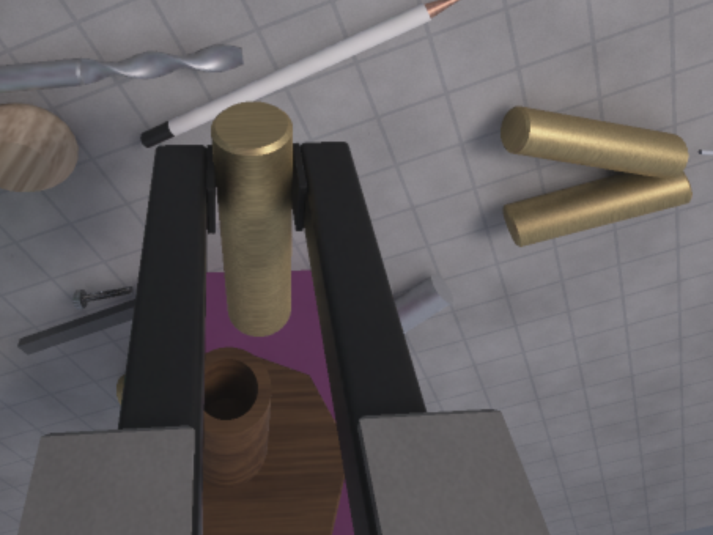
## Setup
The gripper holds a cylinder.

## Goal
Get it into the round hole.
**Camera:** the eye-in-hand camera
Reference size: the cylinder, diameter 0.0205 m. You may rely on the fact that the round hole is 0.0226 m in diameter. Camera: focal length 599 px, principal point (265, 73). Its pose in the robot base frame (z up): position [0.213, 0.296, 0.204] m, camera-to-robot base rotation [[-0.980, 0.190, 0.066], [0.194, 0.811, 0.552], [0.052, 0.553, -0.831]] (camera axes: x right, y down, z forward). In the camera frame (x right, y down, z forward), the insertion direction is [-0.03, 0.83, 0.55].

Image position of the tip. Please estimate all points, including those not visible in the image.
(259, 309)

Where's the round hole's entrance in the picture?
(227, 388)

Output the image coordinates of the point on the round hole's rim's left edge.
(196, 388)

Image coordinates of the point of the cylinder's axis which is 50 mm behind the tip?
(254, 203)

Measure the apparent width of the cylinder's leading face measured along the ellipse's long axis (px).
55 px

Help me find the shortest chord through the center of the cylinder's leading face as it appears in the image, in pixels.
50 px

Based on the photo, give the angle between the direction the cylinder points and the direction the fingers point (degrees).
87 deg

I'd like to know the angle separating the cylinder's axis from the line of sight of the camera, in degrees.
33 deg

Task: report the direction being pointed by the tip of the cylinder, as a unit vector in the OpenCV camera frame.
[0.02, 0.81, 0.58]

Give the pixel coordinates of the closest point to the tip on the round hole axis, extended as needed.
(226, 312)

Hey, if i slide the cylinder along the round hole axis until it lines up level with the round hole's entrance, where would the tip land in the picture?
(256, 385)

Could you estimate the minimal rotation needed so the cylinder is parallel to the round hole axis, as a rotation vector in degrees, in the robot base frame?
[2, 0, -3]

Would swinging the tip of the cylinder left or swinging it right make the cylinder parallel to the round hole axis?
Left

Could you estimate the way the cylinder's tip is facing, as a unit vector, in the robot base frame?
[0.17, 0.98, -0.03]

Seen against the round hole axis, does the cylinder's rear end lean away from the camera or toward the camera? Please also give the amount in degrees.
Toward, 2 deg

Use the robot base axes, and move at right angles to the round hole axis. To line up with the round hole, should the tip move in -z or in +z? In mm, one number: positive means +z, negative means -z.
0.7
